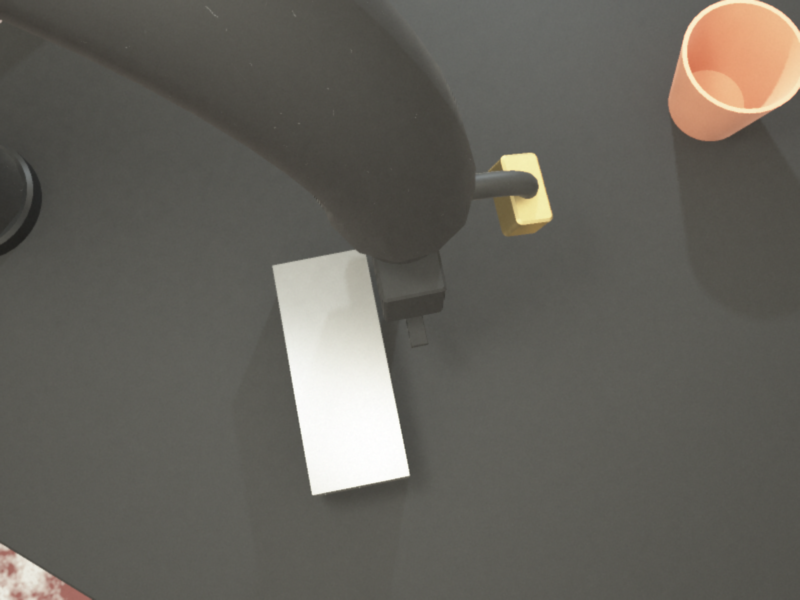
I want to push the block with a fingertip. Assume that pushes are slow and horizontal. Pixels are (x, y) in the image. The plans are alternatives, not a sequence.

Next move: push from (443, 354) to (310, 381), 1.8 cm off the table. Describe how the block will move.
It slides along with almost no turn.

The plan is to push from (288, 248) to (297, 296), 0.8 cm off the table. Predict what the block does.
It slides along with almost no turn.

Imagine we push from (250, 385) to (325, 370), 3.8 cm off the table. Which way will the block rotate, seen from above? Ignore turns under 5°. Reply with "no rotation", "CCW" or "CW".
no rotation

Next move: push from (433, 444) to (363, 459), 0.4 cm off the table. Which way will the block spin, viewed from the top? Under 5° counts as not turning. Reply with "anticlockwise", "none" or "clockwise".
clockwise

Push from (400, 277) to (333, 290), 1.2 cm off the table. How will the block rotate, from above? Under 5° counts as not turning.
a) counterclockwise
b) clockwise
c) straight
a

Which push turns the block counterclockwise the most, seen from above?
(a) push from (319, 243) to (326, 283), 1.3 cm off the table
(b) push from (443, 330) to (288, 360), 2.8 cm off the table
(b)

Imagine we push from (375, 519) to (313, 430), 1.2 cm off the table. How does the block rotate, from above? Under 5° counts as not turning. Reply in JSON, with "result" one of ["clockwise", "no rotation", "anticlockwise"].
{"result": "clockwise"}

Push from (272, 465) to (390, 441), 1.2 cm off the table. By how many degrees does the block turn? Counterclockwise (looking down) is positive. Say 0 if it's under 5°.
34

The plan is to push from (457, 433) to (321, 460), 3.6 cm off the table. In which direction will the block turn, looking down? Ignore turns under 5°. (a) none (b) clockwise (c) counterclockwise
b

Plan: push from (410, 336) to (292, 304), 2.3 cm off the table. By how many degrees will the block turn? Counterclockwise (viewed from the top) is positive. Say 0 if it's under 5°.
35
